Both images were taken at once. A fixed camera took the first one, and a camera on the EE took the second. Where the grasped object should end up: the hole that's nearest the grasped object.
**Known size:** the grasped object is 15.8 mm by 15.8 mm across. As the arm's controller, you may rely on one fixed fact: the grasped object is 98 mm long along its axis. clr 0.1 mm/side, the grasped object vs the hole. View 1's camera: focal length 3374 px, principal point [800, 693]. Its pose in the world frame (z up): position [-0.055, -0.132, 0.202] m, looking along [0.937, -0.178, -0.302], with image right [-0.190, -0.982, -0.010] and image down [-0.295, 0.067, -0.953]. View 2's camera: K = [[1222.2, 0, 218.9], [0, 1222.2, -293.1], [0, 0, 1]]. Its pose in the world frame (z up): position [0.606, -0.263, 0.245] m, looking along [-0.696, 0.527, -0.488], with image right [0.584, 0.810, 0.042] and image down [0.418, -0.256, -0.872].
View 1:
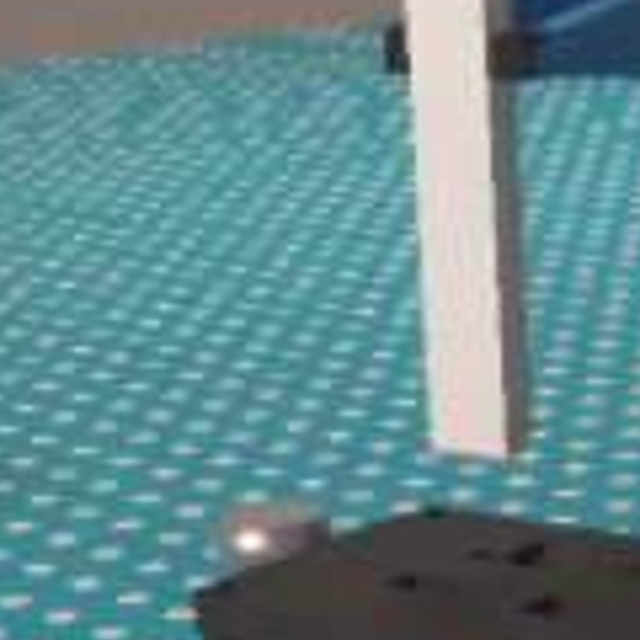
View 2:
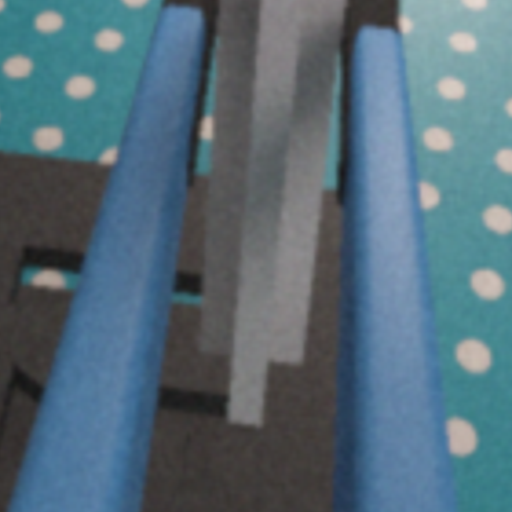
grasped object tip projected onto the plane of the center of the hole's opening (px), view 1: [499, 547]
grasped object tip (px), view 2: [248, 375]
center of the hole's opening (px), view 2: [202, 441]
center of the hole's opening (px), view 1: [530, 552]
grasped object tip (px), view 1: [495, 446]
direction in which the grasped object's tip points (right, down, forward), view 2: [-0.04, 0.88, 0.47]
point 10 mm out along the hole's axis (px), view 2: [204, 403]
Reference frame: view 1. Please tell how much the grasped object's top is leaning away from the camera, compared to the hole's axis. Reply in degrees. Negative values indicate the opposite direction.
-1
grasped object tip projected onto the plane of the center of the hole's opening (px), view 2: [242, 445]
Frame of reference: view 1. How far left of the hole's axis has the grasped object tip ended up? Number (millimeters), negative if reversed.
5.3
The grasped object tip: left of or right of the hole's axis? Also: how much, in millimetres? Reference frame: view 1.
left, 5.3 mm
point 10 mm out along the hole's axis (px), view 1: [528, 497]
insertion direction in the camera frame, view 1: [0.01, 0.95, 0.30]
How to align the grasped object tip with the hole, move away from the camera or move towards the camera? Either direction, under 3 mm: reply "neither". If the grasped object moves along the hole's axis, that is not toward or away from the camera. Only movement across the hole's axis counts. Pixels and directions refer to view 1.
towards
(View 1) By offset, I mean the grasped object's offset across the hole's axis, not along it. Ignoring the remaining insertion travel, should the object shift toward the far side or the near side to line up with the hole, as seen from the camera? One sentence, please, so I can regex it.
It should shift toward the near side.
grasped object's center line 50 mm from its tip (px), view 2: [269, 140]
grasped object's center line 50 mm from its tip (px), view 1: [481, 162]
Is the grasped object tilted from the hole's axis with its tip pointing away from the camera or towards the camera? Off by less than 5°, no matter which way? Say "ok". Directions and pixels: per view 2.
ok
